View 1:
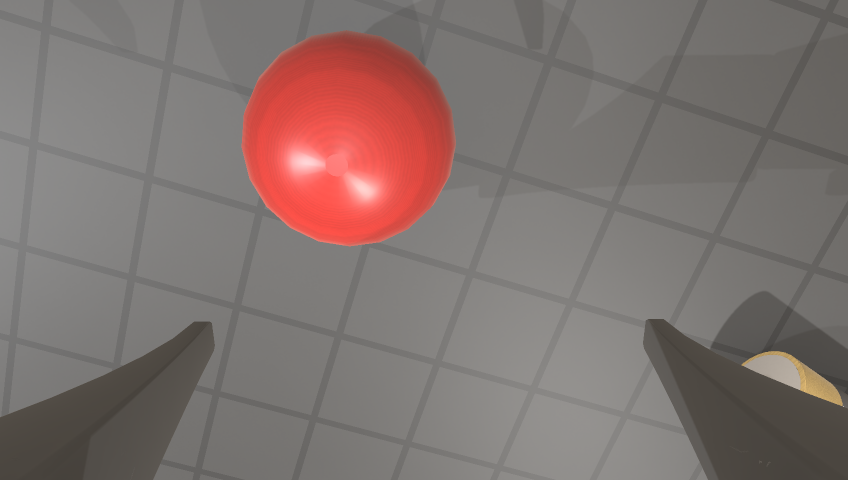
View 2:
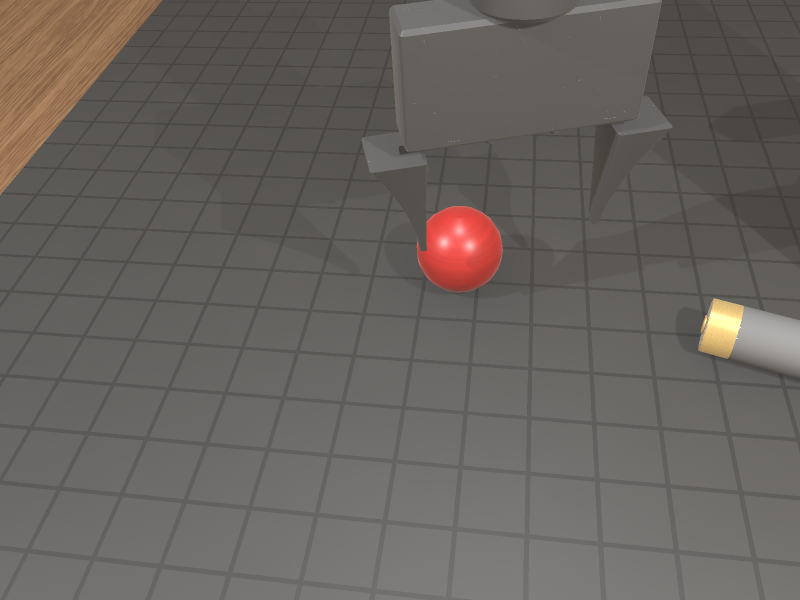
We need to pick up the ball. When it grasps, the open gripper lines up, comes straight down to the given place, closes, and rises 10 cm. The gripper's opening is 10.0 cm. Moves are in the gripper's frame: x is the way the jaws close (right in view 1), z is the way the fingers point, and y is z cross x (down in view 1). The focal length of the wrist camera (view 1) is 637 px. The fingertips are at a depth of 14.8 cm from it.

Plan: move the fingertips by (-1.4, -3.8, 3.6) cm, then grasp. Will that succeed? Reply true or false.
true
